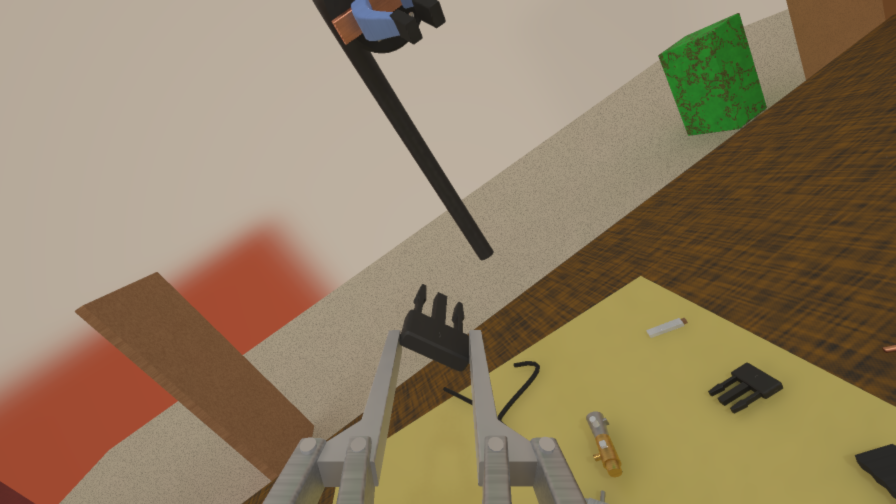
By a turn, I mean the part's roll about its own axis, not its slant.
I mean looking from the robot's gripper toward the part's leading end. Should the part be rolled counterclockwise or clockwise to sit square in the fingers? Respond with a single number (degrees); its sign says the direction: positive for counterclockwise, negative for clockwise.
29.1
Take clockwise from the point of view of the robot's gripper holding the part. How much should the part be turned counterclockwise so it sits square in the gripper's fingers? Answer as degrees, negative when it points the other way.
29.1
